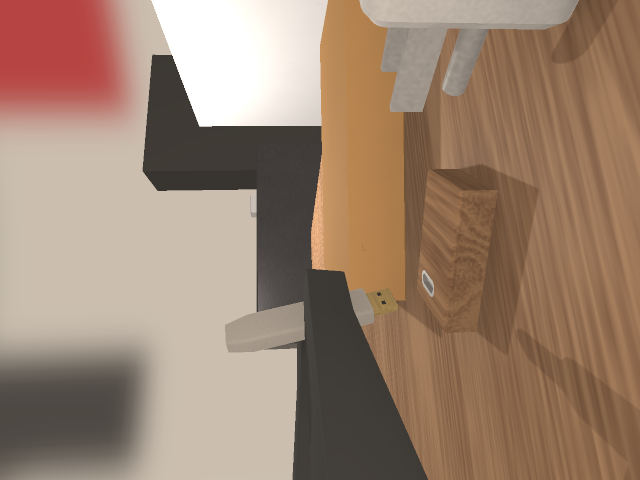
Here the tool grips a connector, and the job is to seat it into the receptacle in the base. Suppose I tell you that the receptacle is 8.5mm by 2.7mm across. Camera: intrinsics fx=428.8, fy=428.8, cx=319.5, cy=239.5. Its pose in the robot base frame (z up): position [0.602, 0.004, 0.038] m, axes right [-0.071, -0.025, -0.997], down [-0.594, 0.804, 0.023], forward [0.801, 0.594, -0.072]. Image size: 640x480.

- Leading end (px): (393, 299)
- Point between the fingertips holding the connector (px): (319, 305)
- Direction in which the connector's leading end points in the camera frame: [0.97, -0.21, 0.12]
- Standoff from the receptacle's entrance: 9.2 mm
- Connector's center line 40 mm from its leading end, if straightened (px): (243, 304)
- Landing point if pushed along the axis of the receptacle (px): (426, 297)

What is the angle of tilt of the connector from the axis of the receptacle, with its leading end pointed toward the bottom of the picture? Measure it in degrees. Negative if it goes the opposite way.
-11

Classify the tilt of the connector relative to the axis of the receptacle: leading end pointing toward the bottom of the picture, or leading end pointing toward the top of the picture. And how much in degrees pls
Up, 11 degrees

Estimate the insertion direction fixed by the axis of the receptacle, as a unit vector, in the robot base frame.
[0.00, 0.00, -1.00]

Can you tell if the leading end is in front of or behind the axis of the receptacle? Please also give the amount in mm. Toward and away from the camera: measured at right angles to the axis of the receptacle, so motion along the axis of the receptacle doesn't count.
Behind, 1.7 mm

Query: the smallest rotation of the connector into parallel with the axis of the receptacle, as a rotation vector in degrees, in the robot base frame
[7, 9, 0]

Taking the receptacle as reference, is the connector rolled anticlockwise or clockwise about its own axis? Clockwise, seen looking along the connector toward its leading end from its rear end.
Clockwise

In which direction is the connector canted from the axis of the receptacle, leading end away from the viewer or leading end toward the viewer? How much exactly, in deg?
Away, 1 degree
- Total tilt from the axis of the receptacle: 11 degrees
